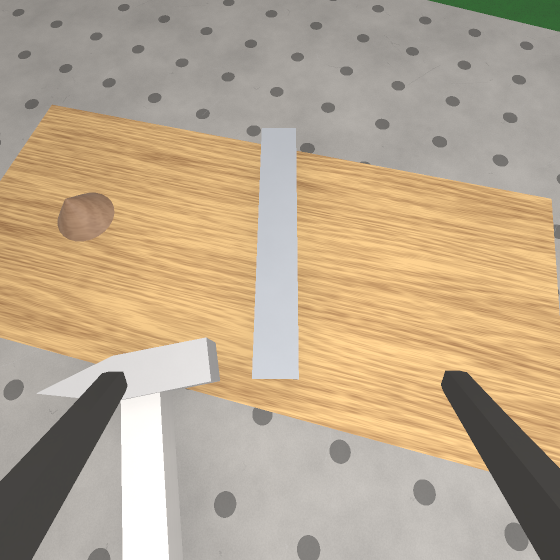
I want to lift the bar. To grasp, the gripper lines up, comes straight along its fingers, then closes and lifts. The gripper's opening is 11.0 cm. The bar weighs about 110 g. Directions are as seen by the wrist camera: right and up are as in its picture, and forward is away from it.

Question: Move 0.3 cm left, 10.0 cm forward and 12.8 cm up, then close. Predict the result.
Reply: The fingers miss it, and close on air.

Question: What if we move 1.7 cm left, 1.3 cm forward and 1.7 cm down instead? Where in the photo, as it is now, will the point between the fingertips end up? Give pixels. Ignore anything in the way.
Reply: [239, 408]

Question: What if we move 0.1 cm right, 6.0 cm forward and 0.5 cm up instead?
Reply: [284, 331]

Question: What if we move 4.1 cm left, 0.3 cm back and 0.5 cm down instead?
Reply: [162, 394]

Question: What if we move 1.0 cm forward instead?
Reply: [283, 369]

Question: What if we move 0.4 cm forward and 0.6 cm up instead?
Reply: [283, 358]

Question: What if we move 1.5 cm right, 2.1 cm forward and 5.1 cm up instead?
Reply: [318, 239]

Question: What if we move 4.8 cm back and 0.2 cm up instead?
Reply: [286, 458]

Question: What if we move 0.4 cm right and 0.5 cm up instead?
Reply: [294, 364]
